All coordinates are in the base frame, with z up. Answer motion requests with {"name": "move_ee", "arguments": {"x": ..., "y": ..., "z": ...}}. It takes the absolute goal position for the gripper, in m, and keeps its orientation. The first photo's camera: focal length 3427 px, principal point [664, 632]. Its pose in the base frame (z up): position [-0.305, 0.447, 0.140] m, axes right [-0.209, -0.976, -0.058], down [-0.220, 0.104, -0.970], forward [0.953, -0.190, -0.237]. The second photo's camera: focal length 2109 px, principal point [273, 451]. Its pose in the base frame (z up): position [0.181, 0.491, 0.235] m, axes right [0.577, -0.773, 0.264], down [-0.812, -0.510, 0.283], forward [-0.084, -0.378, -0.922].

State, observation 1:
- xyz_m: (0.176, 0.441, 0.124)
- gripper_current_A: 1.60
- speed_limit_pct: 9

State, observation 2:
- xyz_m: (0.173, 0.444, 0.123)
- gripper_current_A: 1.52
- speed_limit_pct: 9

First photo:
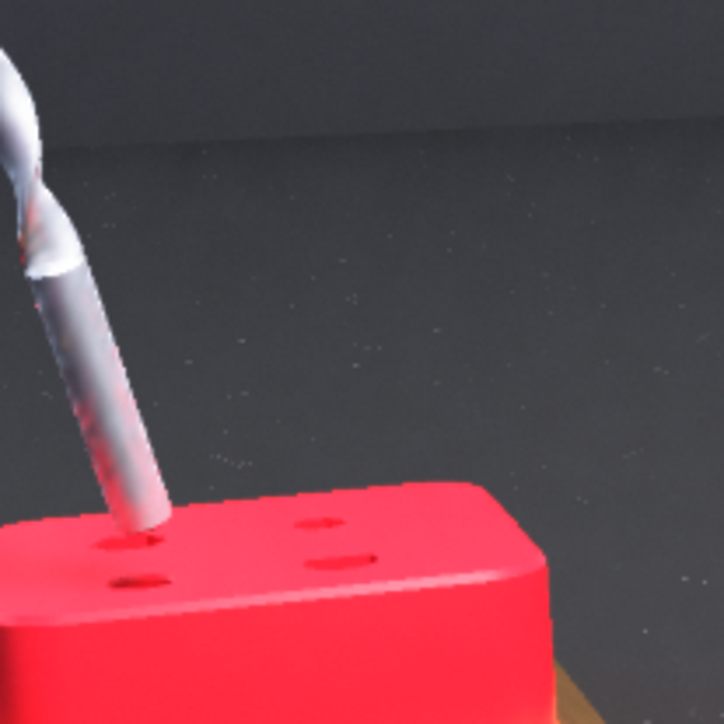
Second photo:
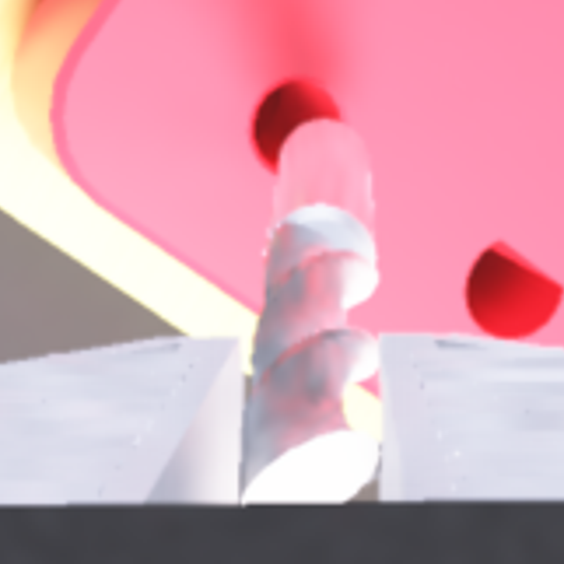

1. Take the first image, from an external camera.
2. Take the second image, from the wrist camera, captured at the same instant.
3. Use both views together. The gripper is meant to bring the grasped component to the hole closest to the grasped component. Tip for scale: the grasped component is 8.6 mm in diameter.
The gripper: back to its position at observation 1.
{"name": "move_ee", "arguments": {"x": 0.176, "y": 0.441, "z": 0.124}}
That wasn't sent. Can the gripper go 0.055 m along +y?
{"name": "move_ee", "arguments": {"x": 0.173, "y": 0.499, "z": 0.123}}
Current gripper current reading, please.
1.52 A
